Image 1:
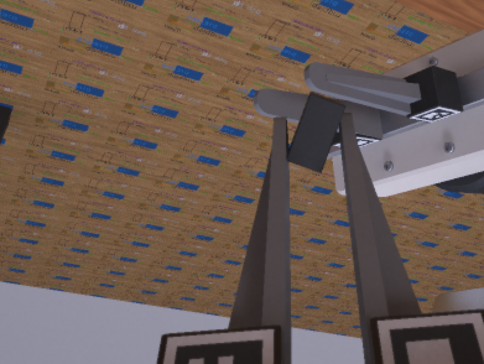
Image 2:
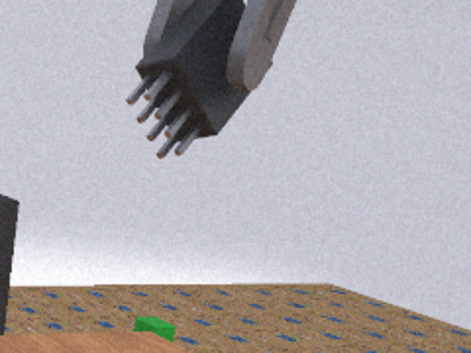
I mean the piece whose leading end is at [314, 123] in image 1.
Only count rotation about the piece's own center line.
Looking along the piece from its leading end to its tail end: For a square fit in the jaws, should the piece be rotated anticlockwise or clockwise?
clockwise
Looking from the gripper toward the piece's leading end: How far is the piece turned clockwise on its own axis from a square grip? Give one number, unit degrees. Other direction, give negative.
24
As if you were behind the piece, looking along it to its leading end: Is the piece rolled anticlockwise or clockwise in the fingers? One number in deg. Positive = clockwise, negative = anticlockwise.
24
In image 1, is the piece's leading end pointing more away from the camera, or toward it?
away
